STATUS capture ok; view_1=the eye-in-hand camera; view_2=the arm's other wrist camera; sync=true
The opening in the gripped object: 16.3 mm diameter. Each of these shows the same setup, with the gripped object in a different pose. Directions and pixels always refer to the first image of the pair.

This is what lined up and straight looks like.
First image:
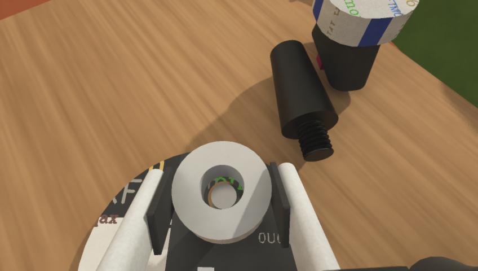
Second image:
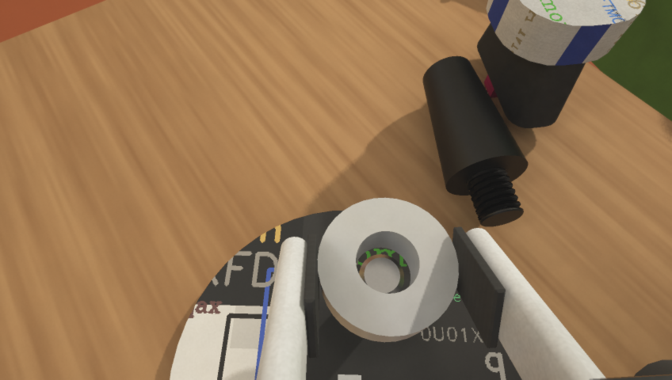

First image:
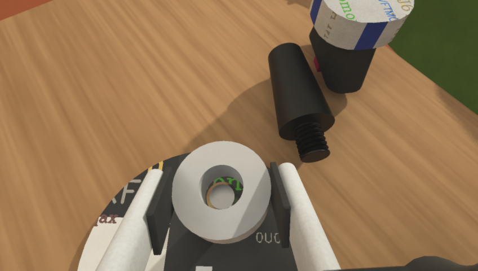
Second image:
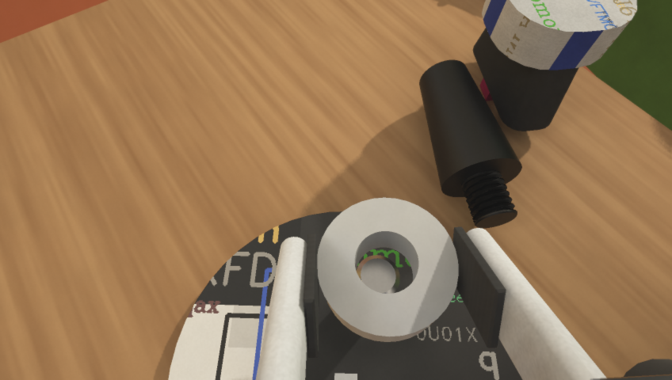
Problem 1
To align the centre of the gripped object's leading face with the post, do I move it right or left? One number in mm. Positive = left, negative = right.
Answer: 1.5
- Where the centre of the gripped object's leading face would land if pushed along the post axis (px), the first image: (225, 197)
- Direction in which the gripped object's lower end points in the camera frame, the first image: [0.07, 0.47, 0.88]
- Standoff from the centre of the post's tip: 2.4 mm
